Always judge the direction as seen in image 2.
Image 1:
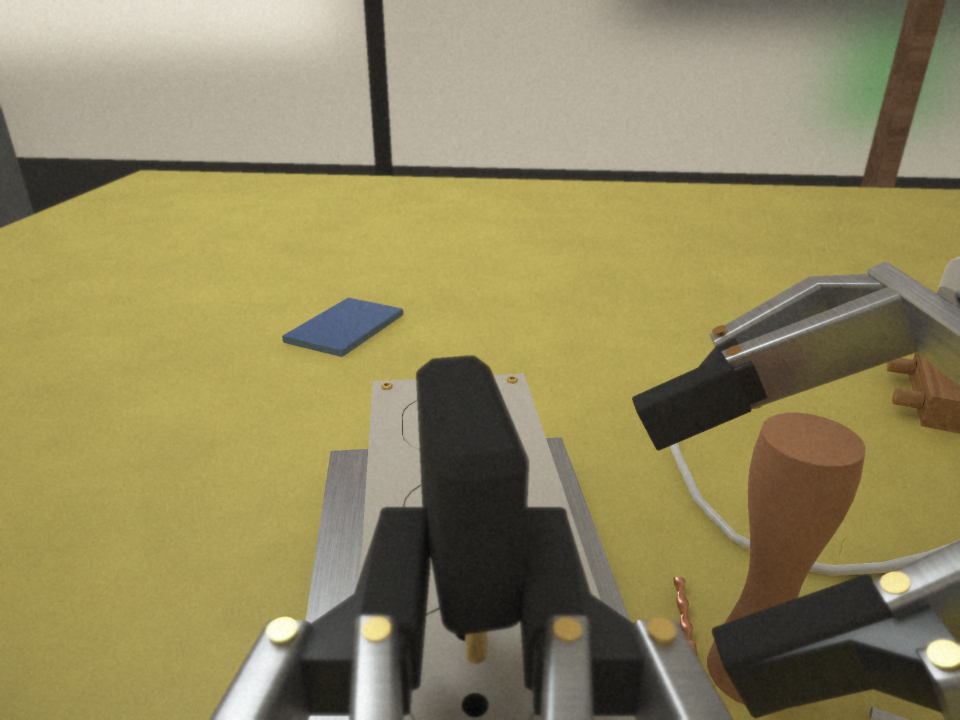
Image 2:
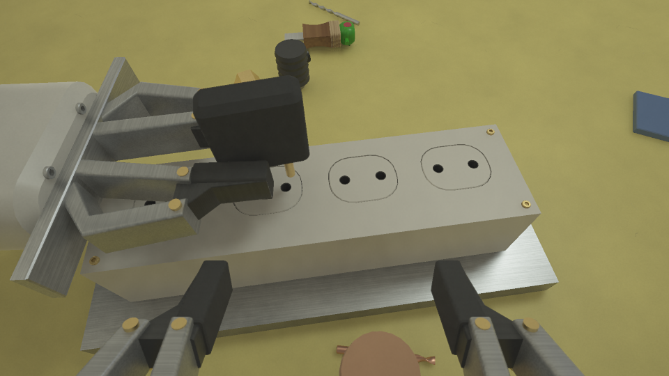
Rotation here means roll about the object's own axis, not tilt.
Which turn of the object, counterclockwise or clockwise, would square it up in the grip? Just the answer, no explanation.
clockwise
